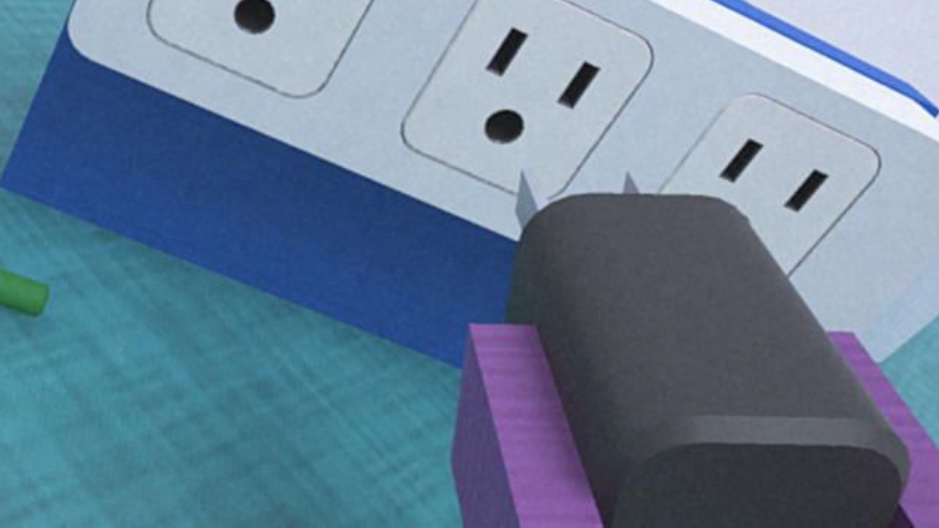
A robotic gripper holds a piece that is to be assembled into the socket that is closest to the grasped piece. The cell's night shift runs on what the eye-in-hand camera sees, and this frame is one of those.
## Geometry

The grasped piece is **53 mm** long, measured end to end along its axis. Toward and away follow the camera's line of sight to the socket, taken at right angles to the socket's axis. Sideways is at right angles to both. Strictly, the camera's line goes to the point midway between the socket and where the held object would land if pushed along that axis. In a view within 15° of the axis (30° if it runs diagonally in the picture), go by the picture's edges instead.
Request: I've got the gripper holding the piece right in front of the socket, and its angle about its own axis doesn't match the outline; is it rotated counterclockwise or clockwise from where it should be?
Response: It's rotated 24.5° counterclockwise from where it should be.

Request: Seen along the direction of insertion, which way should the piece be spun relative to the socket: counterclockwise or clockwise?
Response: It should be spun clockwise.

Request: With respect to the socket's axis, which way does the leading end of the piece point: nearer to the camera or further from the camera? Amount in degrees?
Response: nearer, 0.4°

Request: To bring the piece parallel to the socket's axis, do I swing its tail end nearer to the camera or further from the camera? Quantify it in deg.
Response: nearer, 0.4°

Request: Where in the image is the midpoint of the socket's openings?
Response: [524, 96]

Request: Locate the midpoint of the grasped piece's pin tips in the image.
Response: [569, 224]

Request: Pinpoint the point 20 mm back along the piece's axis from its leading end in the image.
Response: [613, 327]

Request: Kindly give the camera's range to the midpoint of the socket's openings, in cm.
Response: 16.9 cm

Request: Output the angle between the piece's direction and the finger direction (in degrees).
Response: 0.0°

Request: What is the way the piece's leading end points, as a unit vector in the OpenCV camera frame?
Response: [0.01, -0.49, 0.87]

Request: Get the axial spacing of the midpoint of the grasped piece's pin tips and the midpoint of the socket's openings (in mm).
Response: 35.0 mm

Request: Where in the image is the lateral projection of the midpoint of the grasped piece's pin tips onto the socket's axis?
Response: [581, 221]

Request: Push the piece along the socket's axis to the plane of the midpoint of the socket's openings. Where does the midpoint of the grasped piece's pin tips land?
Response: [514, 98]
